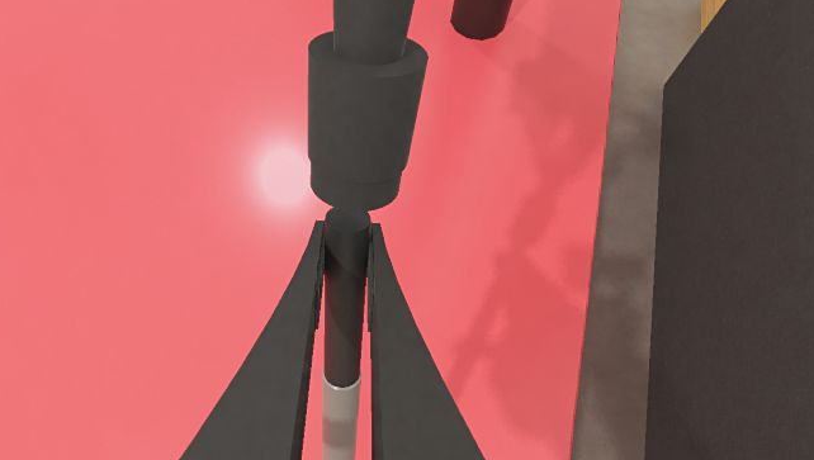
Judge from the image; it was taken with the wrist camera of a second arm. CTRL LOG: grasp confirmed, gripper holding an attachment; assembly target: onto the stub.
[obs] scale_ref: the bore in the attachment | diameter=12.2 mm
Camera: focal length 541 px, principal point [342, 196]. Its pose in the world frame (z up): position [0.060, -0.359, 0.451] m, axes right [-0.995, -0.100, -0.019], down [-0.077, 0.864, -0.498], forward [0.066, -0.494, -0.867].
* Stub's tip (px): [347, 218]
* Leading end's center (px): [354, 184]
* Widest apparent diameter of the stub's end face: 46 px
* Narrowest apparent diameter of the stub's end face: 28 px
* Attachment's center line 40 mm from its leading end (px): [371, 21]
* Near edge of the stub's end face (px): [347, 232]
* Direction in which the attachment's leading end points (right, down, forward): [-0.07, 0.79, 0.61]
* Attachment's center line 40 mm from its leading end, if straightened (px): [362, 19]
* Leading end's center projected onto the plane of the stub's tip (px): [353, 213]
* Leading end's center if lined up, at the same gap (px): [348, 188]
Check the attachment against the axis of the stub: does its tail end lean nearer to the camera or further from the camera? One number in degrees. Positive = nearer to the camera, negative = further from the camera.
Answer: 1
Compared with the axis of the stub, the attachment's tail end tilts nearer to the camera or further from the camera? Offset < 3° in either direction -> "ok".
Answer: ok
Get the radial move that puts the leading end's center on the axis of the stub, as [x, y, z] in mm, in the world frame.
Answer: [1.2, 1.7, 0.8]
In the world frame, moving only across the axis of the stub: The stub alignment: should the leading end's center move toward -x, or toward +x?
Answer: +x
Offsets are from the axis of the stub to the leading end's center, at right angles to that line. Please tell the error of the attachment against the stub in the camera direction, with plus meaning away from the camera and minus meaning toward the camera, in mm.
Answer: +2 mm
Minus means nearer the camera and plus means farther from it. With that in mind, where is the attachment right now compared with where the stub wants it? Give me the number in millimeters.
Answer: +2 mm
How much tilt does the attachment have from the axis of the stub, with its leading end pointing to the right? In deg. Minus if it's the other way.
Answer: -3
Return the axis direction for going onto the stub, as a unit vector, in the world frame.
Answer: [0.00, 0.41, -0.91]
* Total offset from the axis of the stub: 2 mm
